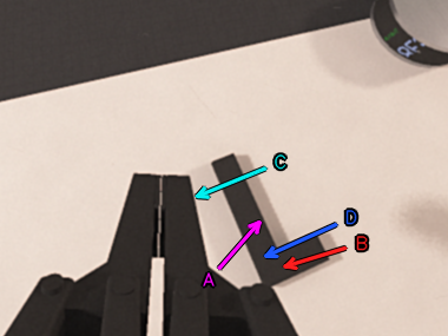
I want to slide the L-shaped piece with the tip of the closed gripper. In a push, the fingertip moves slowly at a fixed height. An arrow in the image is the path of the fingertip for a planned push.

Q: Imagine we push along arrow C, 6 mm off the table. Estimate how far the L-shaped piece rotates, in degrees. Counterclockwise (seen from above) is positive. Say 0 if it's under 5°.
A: 49
